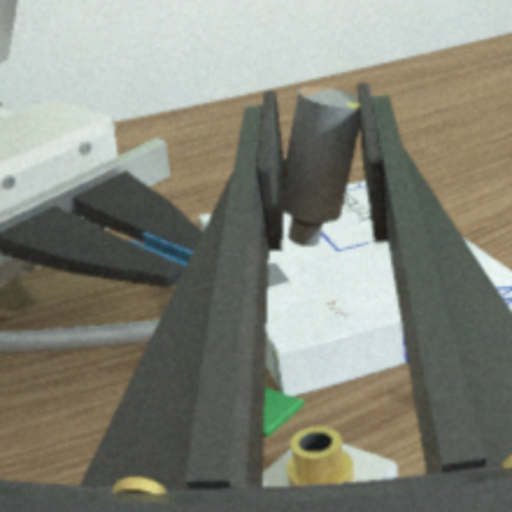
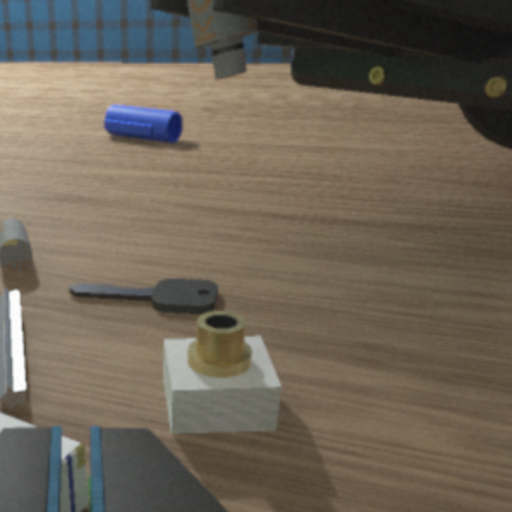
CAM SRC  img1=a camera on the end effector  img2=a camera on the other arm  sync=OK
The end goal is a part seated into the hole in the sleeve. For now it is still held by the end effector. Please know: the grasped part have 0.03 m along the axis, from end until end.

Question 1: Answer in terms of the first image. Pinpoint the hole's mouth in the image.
x=315, y=442
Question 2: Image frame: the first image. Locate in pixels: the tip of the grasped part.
x=303, y=240
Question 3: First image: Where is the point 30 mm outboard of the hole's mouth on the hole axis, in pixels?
x=299, y=335
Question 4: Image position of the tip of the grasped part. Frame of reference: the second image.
x=231, y=76
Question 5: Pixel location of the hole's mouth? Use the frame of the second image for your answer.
x=221, y=321
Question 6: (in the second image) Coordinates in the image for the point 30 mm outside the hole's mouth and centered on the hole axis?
x=229, y=196
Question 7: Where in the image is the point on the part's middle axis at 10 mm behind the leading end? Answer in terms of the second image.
x=223, y=22
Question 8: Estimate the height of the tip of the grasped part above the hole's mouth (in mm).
53.4
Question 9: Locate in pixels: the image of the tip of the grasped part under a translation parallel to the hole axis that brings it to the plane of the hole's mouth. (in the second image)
x=217, y=313
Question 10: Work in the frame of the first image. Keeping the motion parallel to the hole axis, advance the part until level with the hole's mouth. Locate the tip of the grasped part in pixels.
x=332, y=446
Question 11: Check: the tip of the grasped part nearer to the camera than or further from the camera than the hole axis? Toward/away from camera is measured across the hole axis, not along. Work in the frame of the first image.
nearer
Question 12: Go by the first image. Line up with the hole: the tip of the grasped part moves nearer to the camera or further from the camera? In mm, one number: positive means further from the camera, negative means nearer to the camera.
2.4
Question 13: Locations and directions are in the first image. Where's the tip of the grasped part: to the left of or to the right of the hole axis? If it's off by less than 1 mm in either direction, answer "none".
right
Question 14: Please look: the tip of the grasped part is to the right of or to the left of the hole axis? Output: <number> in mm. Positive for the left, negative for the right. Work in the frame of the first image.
-3.4
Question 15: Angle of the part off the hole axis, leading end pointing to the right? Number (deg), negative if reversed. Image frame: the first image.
-16
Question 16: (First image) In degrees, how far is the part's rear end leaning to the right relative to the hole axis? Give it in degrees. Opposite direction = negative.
16
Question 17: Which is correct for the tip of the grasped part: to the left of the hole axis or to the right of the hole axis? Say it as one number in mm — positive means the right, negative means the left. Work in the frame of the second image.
-1.1
